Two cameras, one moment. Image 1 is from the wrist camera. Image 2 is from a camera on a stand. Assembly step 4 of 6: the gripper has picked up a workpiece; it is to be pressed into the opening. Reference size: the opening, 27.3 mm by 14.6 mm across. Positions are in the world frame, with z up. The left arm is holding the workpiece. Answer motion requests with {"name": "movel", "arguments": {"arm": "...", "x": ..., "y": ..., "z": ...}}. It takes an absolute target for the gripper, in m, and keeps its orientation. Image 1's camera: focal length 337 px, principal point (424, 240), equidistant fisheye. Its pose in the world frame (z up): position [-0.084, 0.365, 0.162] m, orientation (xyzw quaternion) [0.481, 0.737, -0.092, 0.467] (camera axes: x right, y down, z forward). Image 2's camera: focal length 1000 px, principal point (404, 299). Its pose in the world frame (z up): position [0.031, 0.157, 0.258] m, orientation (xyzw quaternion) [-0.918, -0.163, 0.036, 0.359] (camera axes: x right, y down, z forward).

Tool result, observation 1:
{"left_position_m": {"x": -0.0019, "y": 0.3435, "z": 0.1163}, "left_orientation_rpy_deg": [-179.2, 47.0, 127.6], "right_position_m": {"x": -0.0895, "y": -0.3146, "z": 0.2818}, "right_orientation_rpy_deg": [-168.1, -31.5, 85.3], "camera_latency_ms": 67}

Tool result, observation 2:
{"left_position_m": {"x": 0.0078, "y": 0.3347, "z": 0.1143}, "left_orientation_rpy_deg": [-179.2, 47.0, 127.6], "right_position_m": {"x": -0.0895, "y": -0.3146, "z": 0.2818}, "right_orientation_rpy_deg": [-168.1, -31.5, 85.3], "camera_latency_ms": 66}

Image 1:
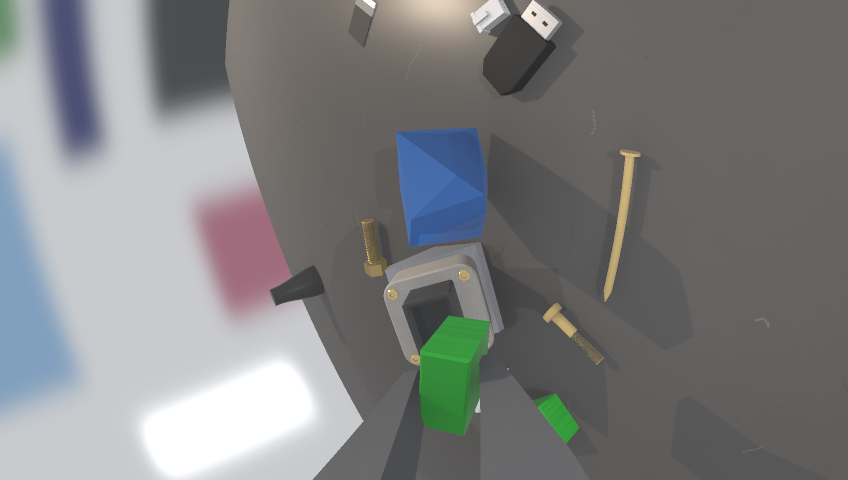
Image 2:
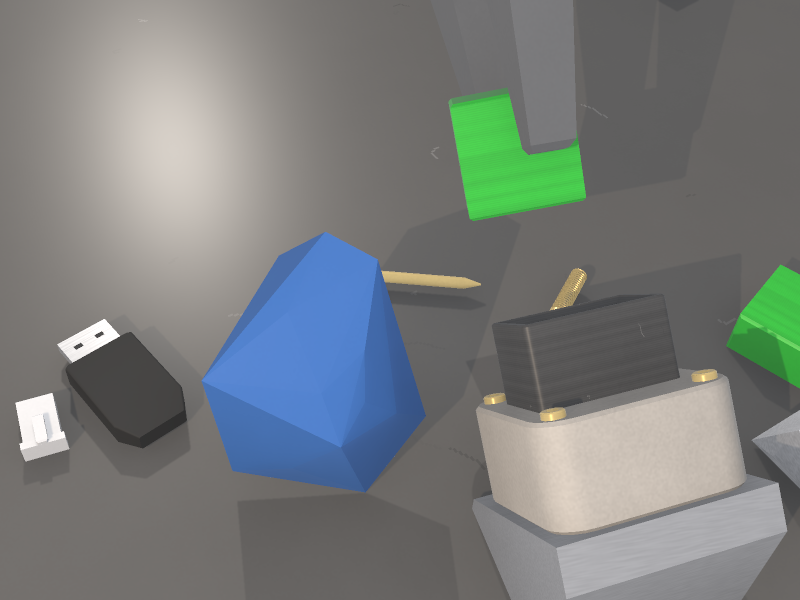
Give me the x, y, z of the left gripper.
{"x": 0.0078, "y": 0.3347, "z": 0.1143}

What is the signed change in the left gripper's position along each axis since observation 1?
{"x": 0.0097, "y": -0.0088, "z": -0.0020}

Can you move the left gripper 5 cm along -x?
{"name": "movel", "arguments": {"arm": "left", "x": -0.0422, "y": 0.3347, "z": 0.1143}}

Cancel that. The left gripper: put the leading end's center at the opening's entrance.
{"name": "movel", "arguments": {"arm": "left", "x": 0.0255, "y": 0.3142, "z": 0.1071}}
